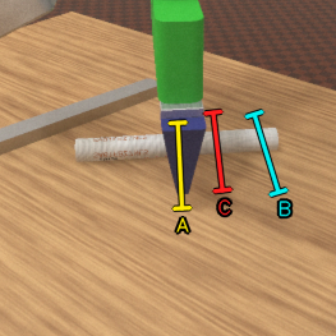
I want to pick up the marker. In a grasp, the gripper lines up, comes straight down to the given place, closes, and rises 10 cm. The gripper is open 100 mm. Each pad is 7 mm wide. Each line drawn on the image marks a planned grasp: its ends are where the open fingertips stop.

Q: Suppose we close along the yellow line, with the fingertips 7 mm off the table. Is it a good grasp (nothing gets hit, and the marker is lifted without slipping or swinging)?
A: Yes
